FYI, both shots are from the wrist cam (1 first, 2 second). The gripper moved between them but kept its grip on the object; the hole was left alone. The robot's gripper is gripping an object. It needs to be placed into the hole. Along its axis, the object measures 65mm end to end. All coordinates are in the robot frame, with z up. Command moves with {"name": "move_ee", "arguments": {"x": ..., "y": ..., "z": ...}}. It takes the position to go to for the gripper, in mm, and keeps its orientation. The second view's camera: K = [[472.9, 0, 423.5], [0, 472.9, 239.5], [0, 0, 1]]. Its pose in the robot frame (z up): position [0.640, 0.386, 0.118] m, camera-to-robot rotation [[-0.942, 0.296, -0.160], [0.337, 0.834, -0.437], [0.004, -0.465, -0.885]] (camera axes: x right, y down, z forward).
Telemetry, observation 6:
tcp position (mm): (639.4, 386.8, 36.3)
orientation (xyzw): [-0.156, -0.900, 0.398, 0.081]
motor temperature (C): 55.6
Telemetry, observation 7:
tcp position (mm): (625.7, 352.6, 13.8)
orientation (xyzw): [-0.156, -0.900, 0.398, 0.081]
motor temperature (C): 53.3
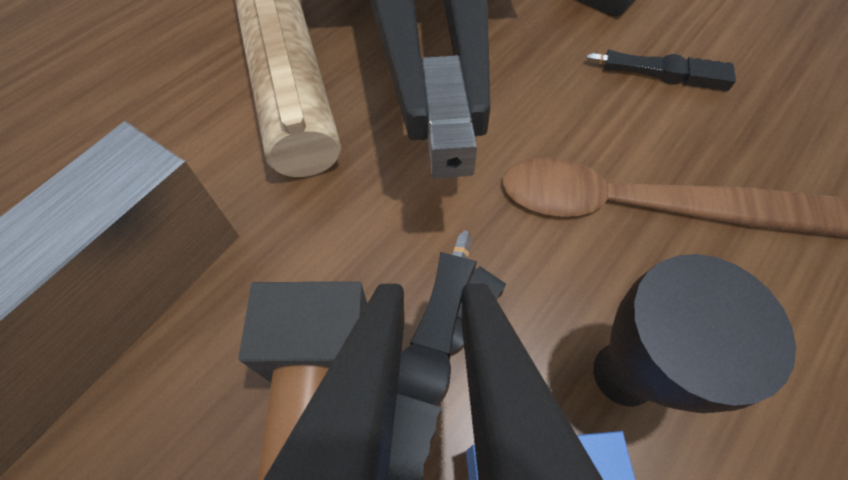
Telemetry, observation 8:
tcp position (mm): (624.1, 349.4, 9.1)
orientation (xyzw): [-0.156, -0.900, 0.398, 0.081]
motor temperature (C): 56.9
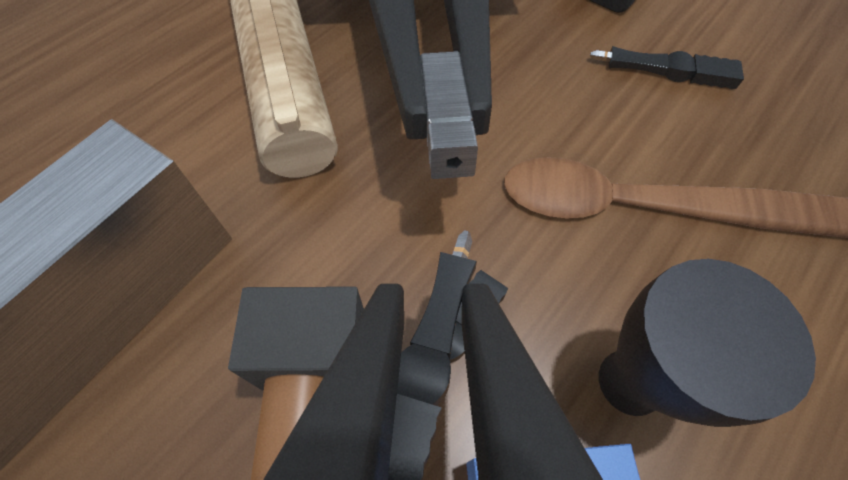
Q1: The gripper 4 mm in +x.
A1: {"name": "move_ee", "arguments": {"x": 628.1, "y": 349.4, "z": 9.1}}
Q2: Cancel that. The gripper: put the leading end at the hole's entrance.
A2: {"name": "move_ee", "arguments": {"x": 618.7, "y": 326.4, "z": 7.7}}
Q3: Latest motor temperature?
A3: 56.9 C
